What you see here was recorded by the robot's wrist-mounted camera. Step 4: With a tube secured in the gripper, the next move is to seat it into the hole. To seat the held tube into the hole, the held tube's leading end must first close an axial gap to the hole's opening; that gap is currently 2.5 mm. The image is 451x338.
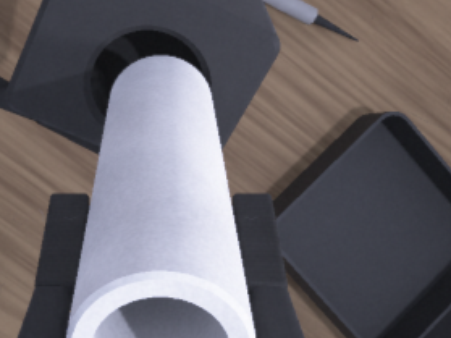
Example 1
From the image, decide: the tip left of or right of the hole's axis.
right
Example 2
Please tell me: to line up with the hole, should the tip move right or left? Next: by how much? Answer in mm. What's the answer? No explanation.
left, 4 mm
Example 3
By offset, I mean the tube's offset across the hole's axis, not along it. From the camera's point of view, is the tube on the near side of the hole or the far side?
The far side.
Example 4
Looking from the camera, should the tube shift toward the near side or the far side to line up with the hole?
Near side
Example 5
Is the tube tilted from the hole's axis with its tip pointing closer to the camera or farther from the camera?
farther
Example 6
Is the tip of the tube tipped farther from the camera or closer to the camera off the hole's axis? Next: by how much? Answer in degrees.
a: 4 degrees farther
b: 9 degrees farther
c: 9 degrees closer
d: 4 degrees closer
a
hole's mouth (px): [147, 87]
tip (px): [160, 105]
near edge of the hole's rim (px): [148, 32]
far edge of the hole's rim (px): [146, 138]
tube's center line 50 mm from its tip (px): [160, 184]
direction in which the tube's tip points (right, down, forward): [0.02, -0.43, 0.90]
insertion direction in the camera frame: [0.02, -0.49, 0.87]
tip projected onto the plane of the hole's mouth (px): [160, 101]
